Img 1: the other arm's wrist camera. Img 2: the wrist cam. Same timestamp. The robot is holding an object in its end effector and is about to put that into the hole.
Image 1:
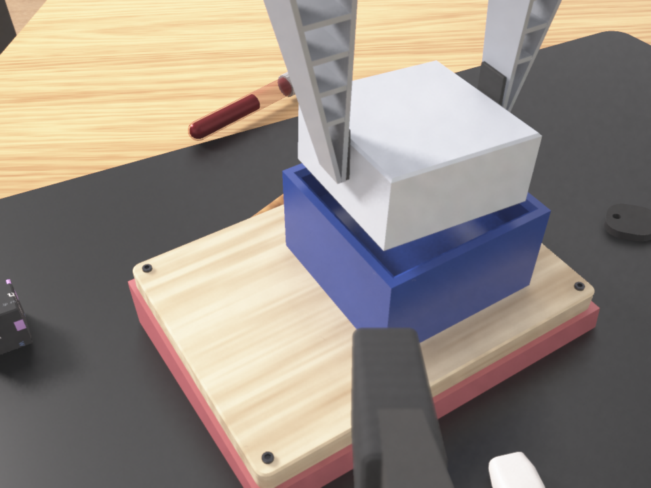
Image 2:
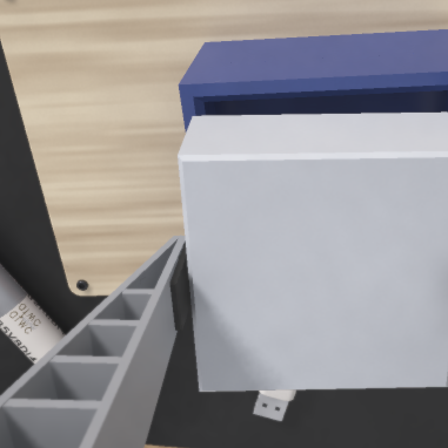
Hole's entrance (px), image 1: (412, 190)
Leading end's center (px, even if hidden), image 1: (408, 181)
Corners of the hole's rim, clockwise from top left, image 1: (300, 173), (427, 123), (530, 207), (394, 272)
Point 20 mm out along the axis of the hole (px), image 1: (417, 146)
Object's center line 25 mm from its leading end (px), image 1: (415, 120)
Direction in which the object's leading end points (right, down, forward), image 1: [-0.03, 0.76, 0.65]
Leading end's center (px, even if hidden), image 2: (319, 226)
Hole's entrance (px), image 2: (332, 211)
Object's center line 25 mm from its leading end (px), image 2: (325, 276)
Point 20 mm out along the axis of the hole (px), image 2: (333, 251)
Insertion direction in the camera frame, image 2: [0.05, -0.51, 0.86]
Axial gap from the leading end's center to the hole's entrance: 6 mm
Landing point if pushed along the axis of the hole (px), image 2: (319, 214)
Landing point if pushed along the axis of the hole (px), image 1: (406, 194)

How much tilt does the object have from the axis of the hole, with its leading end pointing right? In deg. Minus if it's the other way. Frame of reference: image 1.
-1.0

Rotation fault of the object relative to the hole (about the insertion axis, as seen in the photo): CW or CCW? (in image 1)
CW

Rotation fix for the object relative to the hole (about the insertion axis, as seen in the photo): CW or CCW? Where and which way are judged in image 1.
CCW

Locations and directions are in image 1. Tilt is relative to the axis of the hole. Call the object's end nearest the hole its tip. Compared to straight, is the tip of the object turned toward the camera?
Yes

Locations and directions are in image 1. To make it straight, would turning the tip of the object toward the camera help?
No

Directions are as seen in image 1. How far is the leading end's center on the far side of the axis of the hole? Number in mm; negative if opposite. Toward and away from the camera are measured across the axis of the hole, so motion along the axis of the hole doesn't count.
-3

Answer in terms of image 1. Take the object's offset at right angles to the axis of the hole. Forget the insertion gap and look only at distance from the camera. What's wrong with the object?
Too close to the camera.

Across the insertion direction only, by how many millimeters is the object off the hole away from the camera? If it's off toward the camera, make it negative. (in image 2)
+1 mm
